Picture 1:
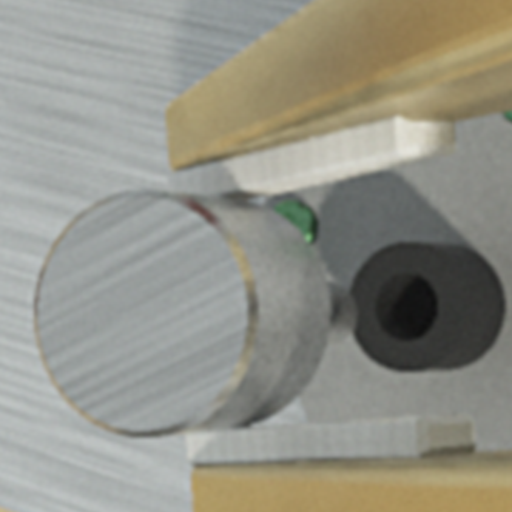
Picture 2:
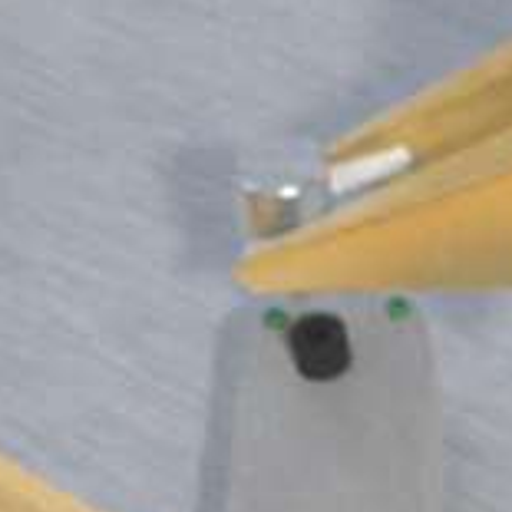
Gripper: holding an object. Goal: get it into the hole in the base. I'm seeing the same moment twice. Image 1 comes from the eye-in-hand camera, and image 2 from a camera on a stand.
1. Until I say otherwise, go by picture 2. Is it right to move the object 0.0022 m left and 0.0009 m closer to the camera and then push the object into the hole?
Not yet. That move goes the wrong way. Swing the object's tail end 5° left and 4° farther from the camera, pivoting on its leading end. Shift the object 0.0022 m right and 0.0009 m closer to the camera. Then push it straight in.
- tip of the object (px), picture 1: [326, 314]
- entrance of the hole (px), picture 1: [406, 307]
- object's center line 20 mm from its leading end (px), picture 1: [214, 314]
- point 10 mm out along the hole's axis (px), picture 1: [346, 306]
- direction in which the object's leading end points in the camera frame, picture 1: [0.48, -0.07, 0.87]
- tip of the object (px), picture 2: [295, 295]
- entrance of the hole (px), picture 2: [317, 332]
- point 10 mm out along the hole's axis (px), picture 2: [307, 290]
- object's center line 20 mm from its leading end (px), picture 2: [286, 211]
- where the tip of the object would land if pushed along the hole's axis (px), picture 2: [304, 331]
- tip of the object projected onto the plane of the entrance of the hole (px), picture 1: [378, 314]
